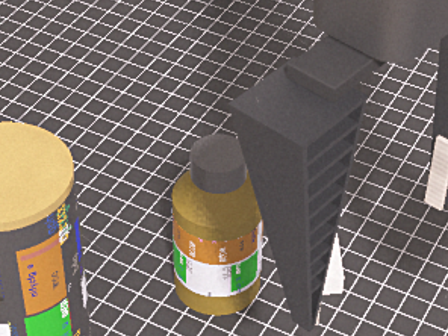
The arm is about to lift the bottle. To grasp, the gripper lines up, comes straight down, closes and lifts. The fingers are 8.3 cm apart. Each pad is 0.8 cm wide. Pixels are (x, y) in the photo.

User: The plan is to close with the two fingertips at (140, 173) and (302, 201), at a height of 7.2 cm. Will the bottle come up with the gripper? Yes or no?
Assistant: Yes
